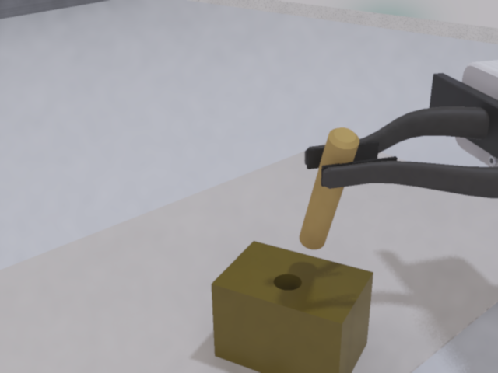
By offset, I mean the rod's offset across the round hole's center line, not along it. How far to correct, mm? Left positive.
9.6 mm
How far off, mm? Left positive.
-9.6 mm
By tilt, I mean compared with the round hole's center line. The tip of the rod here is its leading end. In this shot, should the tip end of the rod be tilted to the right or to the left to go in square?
It should be tilted to the right.
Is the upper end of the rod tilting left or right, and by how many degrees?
Right, 9 degrees
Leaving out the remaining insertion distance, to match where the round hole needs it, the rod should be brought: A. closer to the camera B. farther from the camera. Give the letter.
A
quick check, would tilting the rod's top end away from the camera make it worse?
no
